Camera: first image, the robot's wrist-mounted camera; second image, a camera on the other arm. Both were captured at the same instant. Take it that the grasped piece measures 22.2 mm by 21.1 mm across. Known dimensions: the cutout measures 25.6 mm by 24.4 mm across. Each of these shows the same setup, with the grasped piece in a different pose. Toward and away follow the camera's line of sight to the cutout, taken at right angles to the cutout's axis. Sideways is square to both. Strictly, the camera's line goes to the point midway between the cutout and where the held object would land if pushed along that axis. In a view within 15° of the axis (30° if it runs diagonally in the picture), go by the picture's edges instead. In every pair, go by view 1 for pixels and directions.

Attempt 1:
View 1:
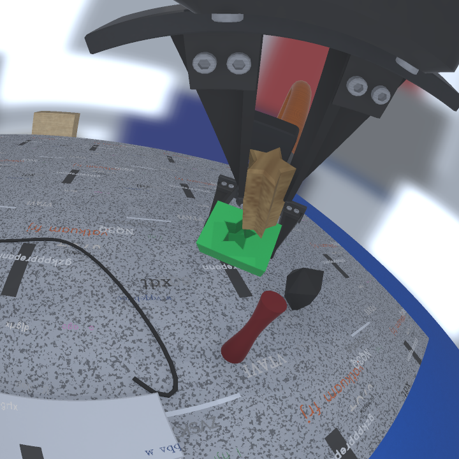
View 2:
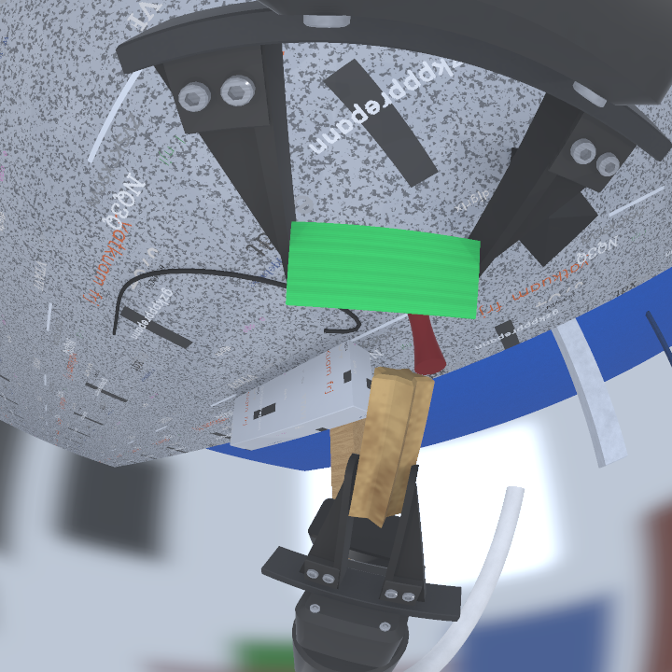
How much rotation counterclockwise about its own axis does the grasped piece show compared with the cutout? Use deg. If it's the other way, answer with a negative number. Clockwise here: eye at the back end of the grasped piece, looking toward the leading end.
-7
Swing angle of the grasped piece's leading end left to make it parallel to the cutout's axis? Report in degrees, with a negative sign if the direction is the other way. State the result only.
+3
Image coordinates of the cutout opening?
[238, 231]
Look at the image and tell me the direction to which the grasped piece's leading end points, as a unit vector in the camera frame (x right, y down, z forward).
[0.04, 0.39, 0.92]

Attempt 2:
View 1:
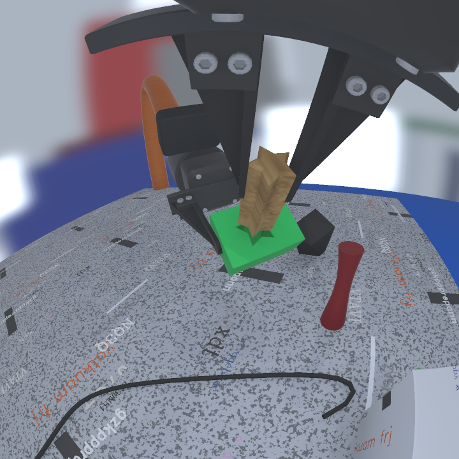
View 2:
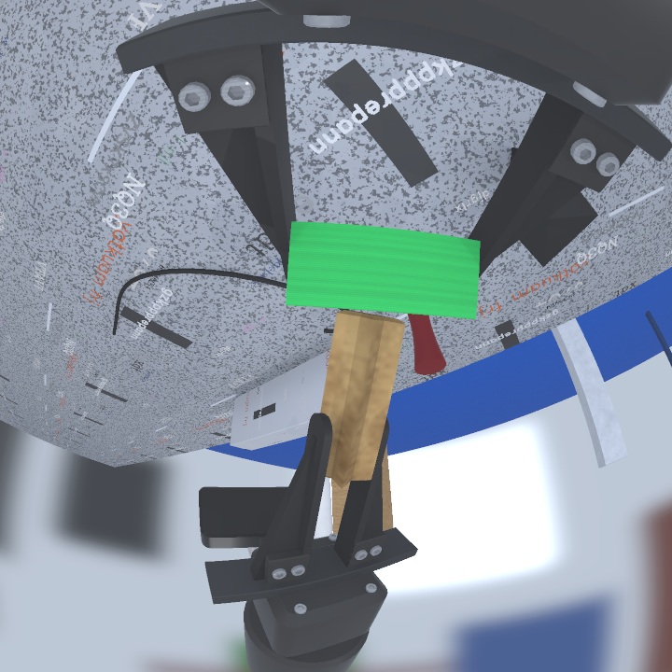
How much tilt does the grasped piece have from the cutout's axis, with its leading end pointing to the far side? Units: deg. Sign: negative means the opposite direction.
+4
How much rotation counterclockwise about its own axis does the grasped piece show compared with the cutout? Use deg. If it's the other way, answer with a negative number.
0
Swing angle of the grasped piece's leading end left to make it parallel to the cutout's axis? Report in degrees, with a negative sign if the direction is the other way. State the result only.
+4
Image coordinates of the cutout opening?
[256, 226]
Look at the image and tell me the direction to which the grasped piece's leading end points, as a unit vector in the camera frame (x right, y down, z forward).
[-0.01, 0.39, 0.92]

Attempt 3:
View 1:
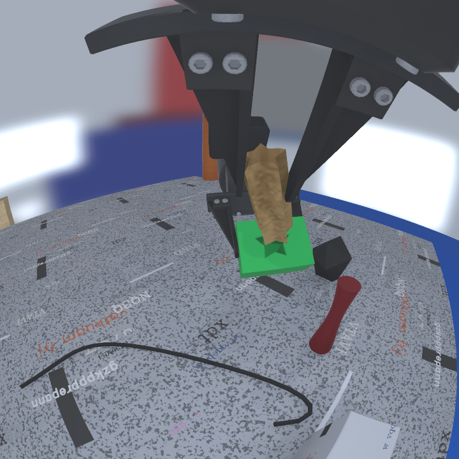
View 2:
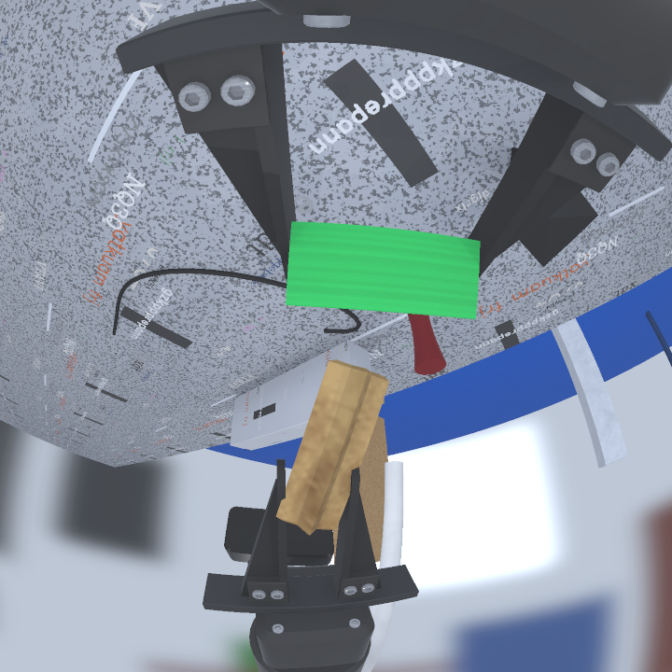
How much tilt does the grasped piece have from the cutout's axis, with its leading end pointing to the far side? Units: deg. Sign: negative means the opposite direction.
-2
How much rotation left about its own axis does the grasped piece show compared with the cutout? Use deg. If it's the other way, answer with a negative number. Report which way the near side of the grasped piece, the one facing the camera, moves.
+10
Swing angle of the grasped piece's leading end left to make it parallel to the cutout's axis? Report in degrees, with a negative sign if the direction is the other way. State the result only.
+21
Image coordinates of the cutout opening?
[273, 241]
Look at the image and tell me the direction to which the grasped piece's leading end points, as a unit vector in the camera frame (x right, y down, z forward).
[0.28, 0.57, 0.77]

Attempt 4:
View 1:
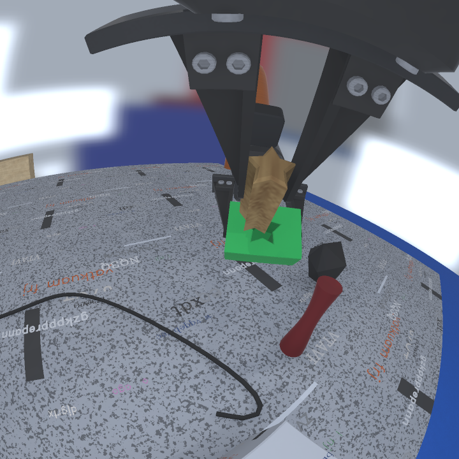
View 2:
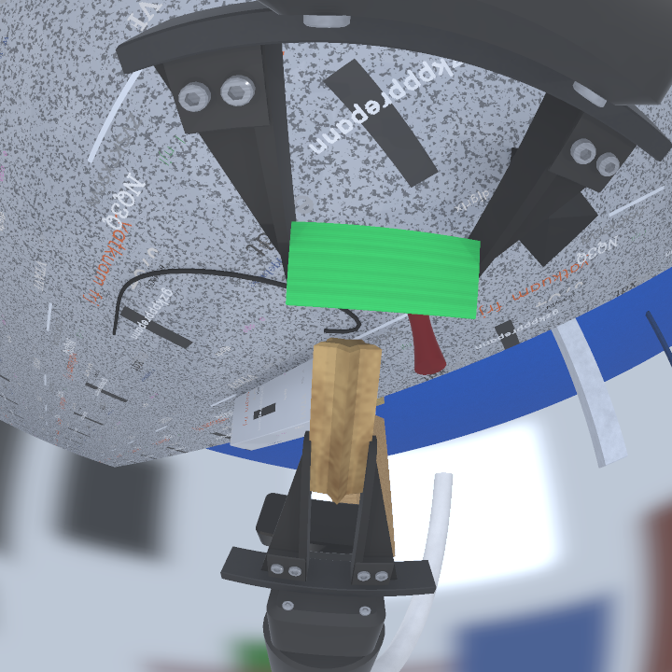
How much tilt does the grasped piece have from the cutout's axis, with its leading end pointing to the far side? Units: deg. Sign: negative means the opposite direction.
+2
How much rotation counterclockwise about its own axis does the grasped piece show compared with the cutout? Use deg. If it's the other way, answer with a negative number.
-2
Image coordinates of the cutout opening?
[263, 227]
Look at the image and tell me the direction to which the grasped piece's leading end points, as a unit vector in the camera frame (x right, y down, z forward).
[0.00, 0.32, 0.95]

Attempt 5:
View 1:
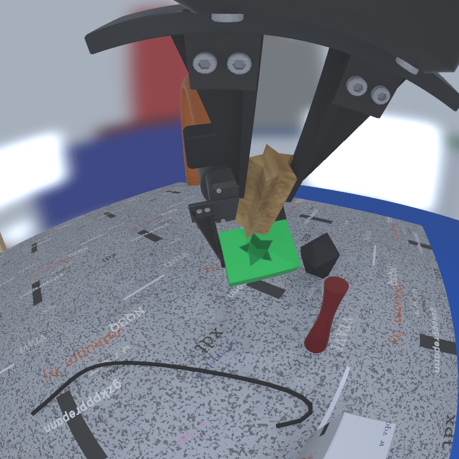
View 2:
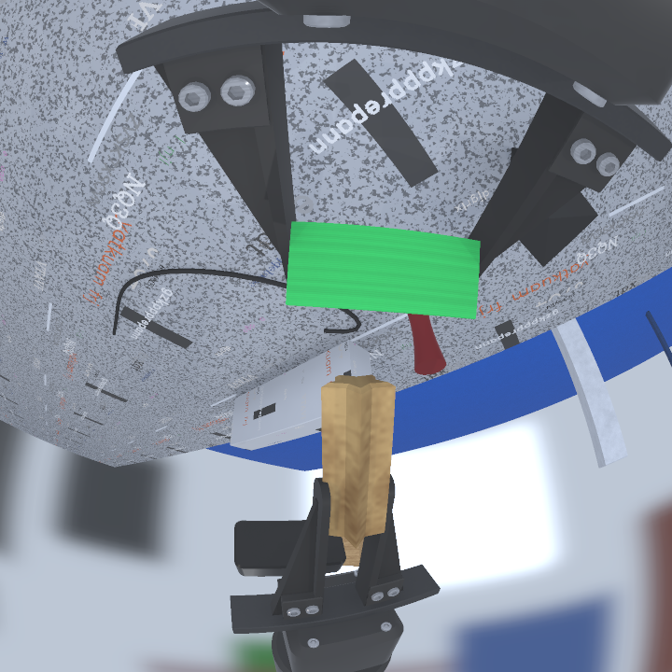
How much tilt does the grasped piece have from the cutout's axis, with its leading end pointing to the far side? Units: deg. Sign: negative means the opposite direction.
-3
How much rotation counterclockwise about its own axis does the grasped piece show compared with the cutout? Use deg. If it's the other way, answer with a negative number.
-1
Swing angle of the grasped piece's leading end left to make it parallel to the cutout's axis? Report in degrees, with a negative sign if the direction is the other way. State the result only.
-2
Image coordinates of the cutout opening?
[257, 248]
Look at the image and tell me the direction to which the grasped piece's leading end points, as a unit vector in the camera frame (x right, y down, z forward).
[-0.07, 0.42, 0.90]

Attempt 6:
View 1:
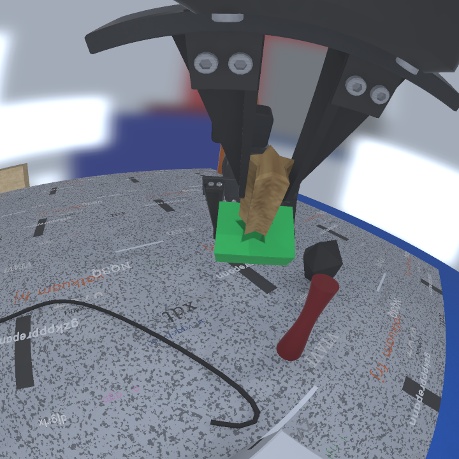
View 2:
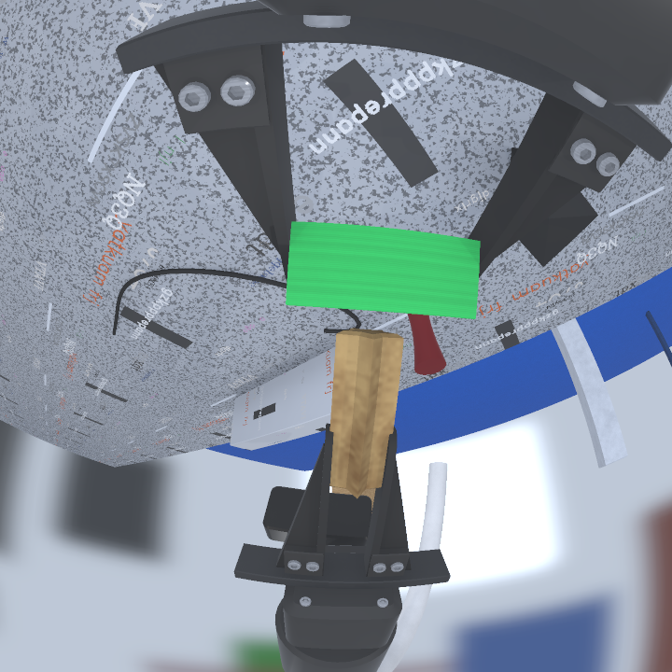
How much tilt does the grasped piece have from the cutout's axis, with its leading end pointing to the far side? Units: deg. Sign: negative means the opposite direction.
0
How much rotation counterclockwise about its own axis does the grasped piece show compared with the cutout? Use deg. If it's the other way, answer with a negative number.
0
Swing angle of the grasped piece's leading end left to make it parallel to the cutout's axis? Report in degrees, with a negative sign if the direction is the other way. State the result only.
0
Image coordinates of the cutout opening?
[253, 227]
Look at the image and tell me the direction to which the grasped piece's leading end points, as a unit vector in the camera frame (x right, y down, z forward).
[-0.01, 0.39, 0.92]
